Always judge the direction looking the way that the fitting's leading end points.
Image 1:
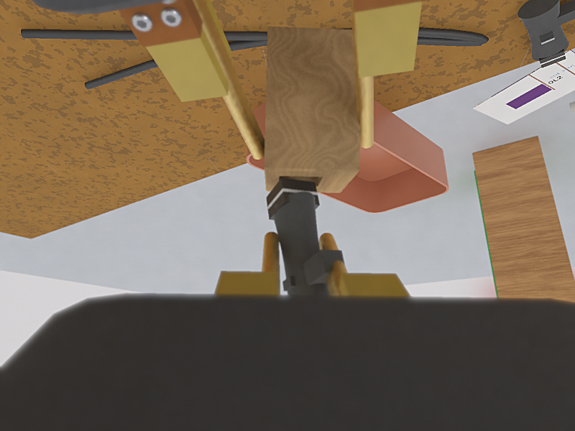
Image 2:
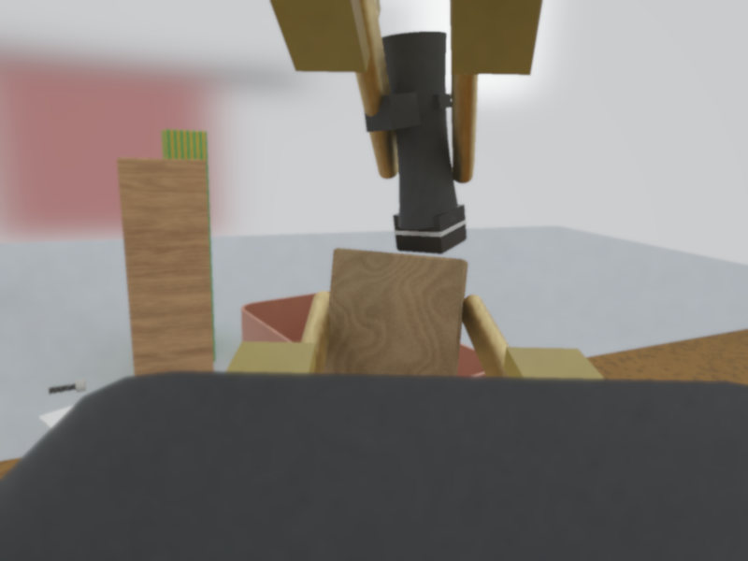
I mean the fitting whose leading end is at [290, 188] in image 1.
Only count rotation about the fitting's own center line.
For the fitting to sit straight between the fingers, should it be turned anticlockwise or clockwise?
anticlockwise
